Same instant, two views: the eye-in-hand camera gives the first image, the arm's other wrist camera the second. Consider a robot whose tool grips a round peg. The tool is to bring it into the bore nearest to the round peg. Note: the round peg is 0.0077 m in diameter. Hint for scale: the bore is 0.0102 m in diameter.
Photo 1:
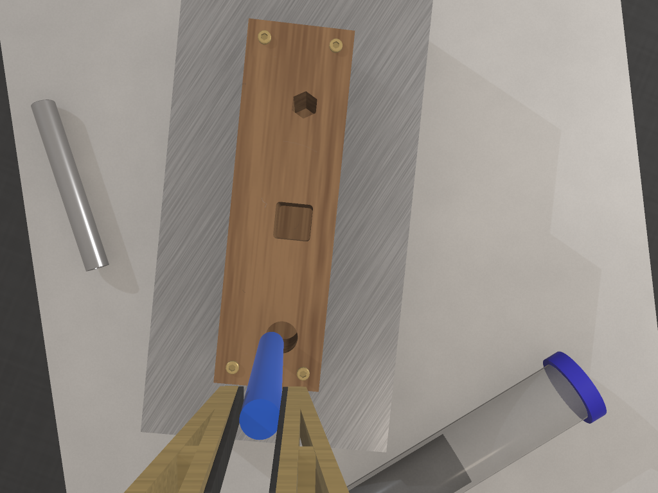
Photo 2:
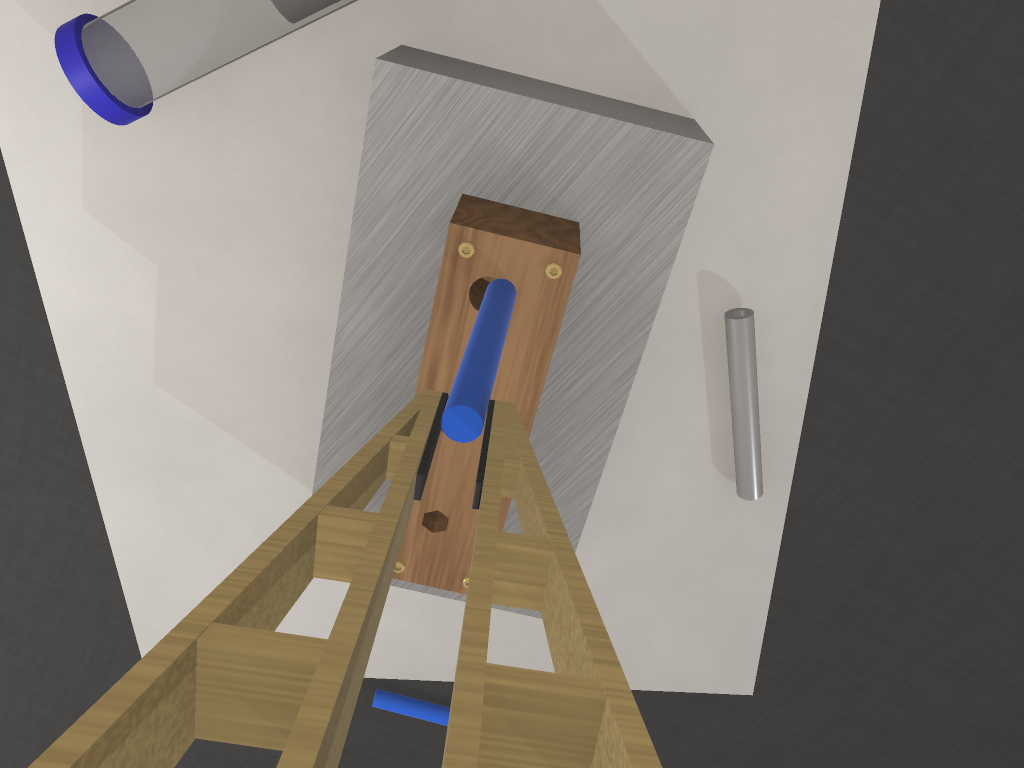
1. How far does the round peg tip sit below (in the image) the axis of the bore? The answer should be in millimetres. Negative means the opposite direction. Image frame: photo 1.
+1.8
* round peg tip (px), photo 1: [271, 344]
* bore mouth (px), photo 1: [281, 337]
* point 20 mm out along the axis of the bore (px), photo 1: [278, 351]
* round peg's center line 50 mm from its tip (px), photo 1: [264, 391]
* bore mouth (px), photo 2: [488, 295]
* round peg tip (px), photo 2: [501, 293]
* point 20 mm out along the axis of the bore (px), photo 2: [481, 326]
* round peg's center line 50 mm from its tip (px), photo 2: [474, 381]
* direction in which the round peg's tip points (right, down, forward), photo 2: [0.09, -0.45, 0.89]
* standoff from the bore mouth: 1.5 mm
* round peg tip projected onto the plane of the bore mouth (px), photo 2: [501, 290]
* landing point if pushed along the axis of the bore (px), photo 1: [271, 343]
